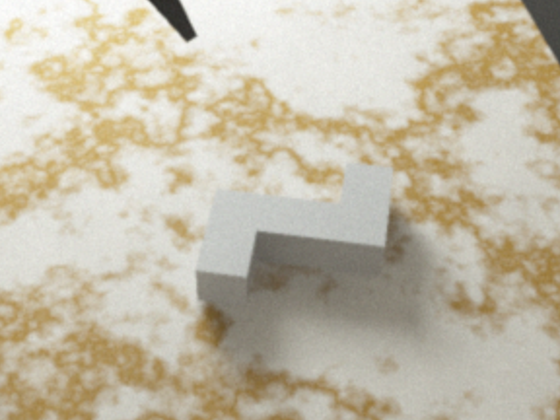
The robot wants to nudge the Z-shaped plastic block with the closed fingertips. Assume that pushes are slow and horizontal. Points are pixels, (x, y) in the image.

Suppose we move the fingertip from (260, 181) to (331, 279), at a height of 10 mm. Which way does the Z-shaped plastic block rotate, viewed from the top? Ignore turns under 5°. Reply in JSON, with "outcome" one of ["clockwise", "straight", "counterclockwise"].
{"outcome": "counterclockwise"}
